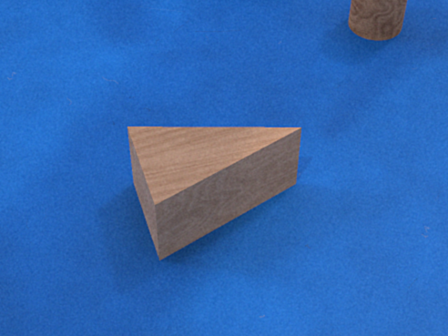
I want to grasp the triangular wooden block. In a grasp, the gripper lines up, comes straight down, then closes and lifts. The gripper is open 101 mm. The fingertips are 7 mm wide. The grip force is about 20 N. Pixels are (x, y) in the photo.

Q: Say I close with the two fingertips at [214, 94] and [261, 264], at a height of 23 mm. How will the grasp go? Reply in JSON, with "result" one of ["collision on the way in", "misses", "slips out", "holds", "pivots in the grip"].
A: {"result": "holds"}
